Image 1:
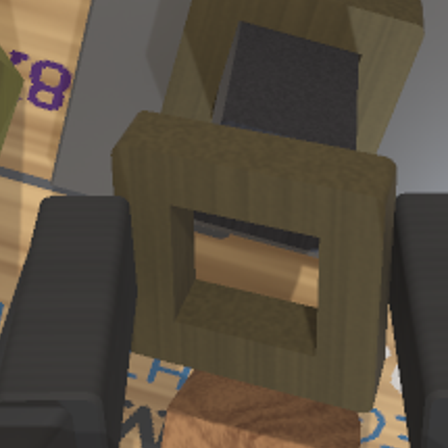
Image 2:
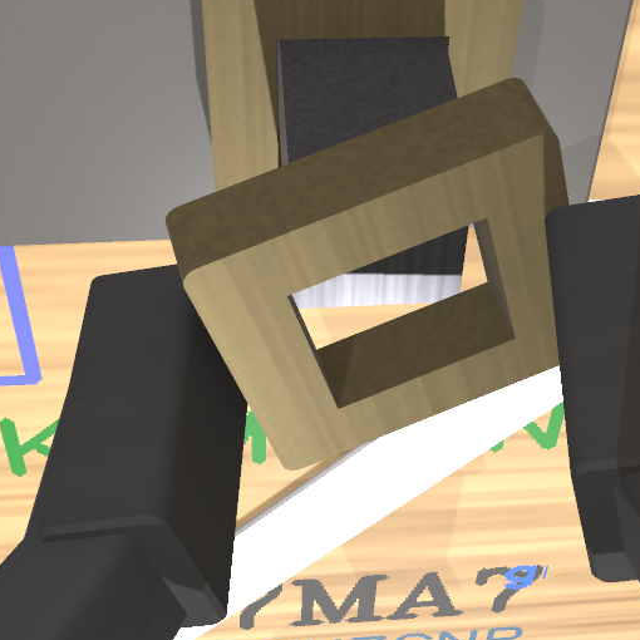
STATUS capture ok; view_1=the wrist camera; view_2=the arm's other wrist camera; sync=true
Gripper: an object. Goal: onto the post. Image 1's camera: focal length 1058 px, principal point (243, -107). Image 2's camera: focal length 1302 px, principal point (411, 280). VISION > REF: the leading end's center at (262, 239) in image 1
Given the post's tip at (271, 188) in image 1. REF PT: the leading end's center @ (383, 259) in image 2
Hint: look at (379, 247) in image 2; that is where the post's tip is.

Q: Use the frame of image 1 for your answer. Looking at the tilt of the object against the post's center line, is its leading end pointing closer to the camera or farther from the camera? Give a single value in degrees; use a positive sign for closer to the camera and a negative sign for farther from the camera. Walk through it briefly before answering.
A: If it were straight, the object would be seen about 45° from end-on
It's seen about 44° from end-on
Its back end leans 45 - 44 = 1° closer to the camera, so its leading end points farther from the camera
Answer: -1
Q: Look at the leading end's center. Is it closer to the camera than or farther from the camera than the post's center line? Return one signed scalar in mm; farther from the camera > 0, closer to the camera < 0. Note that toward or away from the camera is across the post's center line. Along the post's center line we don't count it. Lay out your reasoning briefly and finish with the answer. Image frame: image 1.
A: Image 1: leading end at (262, 239), post at (271, 188)
Image 2: leading end at (383, 259), post at (379, 247)
Let g be the gap along the axis, d the offset away from image 1's camera, and s the offset to the right in image 1
s ≈ -0.3 mm
In image 1 it looks 6.2 mm out along the axis: 0.67 g + 0.74 d = 6.2
In image 2 it looks 1.2 mm out along the axis: 0.73 g - 0.68 d + 0.02 s = 1.2
Solving: g = 5.1 mm, d = 3.7 mm
Answer: 3.7
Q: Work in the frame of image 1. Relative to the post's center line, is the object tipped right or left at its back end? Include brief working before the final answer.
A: Leading end at (262, 239)
10 mm back along its center line: (236, 296)
If it were straight, that would be at (253, 302)
The difference has a component of 17.8 px left
At about 8.67 px/mm, that's 17.8 / 8.67 = 2.1 mm
Its back end leans asin(2.1 / 10) = 12° that way, so its leading end points right
Answer: left
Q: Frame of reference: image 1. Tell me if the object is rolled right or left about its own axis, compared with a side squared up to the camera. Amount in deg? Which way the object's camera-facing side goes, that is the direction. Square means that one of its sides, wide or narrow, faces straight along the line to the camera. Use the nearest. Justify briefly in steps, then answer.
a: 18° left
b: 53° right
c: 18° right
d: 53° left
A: Across its leading end, its midline runs from (141, 212) to (391, 267)
Square to the camera, that would run from (145, 181) to (382, 298)
So it's rolled about 18° left
Answer: a
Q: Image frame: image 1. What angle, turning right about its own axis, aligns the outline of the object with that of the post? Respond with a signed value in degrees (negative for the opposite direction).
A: 15
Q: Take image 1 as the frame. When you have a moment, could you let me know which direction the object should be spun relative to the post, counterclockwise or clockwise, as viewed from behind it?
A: Clockwise
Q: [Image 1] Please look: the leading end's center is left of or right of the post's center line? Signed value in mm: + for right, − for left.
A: -0.3
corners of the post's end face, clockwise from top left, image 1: (222, 118), (356, 155), (317, 253), (190, 218)
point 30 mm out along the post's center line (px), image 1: (245, 392)
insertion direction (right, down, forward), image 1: [0.11, -0.44, 0.89]
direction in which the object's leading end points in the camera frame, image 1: [0.31, -0.38, 0.87]
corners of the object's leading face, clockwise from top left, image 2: (158, 210), (522, 70), (562, 297), (268, 414)
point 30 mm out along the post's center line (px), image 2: (414, 512)
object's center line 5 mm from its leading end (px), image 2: (399, 298)
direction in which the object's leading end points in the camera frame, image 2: [-0.32, -0.71, 0.63]
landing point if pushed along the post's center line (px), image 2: (377, 220)
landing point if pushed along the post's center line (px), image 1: (265, 209)
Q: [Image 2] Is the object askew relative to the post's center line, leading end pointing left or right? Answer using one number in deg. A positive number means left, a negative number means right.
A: 12
